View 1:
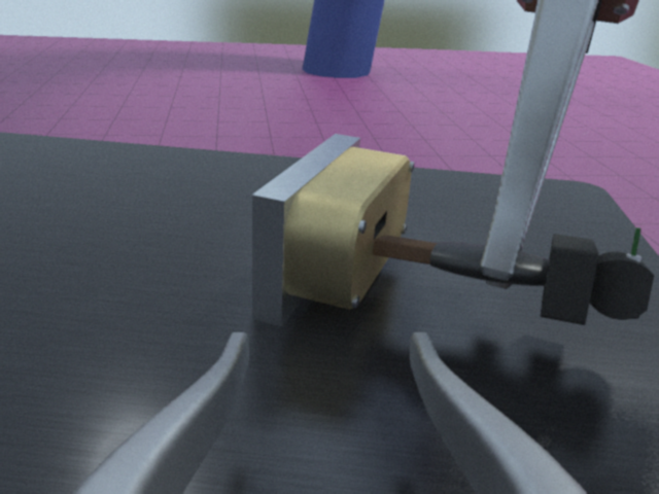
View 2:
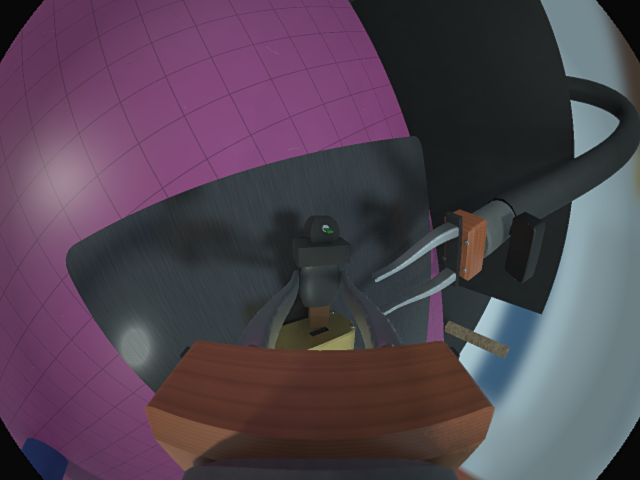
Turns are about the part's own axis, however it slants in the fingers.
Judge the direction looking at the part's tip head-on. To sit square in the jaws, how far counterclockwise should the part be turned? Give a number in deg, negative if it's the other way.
+16
